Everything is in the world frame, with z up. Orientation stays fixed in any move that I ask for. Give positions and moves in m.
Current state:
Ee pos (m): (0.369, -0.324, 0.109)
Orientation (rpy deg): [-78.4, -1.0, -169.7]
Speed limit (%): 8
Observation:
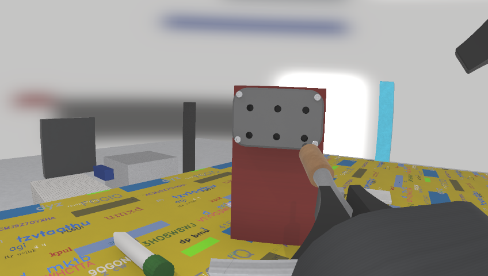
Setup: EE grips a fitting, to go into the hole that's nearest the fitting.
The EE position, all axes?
(0.369, -0.324, 0.109)
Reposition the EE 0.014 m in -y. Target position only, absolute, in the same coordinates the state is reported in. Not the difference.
(0.369, -0.338, 0.109)
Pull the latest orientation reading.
[-78.4, -1.0, -169.7]
